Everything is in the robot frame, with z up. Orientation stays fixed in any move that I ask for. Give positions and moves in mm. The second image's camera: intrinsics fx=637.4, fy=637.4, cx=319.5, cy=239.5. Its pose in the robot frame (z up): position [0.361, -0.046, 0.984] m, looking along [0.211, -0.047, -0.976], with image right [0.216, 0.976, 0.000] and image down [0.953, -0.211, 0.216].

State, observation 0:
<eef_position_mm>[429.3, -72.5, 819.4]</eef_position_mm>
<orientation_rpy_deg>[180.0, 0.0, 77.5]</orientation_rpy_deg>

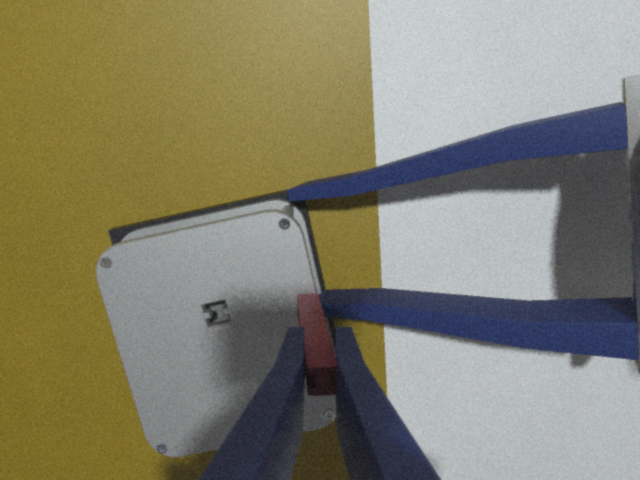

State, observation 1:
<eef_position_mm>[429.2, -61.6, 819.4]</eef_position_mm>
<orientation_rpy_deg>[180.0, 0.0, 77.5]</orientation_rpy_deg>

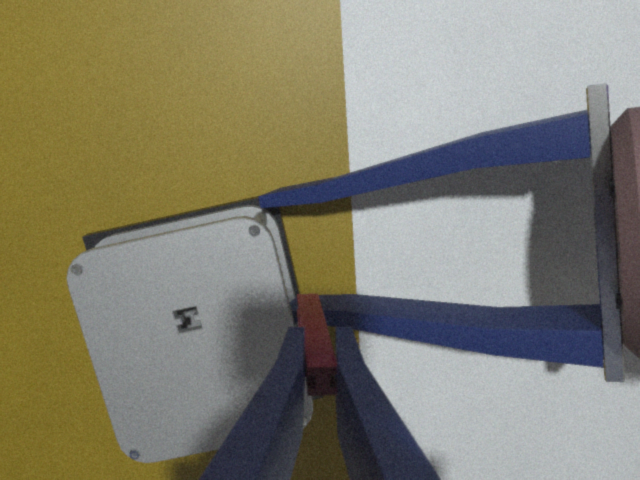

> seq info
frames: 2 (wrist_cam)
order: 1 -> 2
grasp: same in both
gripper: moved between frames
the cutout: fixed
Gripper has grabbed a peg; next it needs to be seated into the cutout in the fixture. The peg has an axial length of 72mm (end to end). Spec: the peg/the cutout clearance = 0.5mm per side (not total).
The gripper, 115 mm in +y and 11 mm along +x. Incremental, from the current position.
[11.0, 115.0, 0.0]
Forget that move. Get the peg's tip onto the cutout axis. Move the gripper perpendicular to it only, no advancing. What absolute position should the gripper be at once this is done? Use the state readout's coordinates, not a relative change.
[426.3, -106.0, 819.4]
